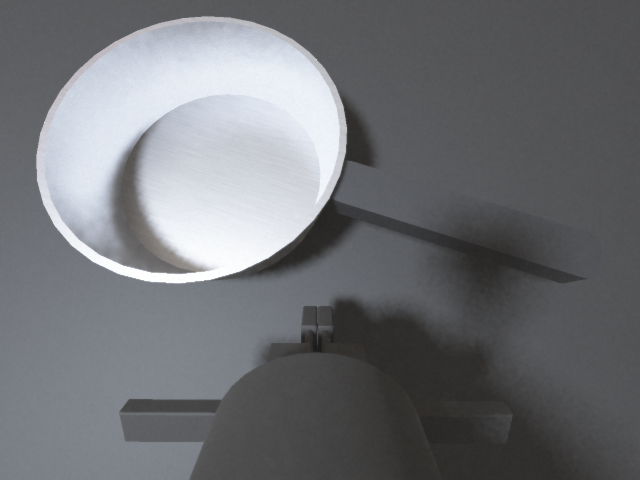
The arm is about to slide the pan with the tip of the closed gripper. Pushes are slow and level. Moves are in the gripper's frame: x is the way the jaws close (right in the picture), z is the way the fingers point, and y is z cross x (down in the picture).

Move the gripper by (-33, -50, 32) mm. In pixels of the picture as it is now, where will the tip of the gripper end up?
(254, 211)

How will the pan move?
It slides along with almost no turn.

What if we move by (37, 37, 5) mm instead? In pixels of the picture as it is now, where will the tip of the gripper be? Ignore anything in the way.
(389, 390)

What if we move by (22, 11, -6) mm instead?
(365, 360)
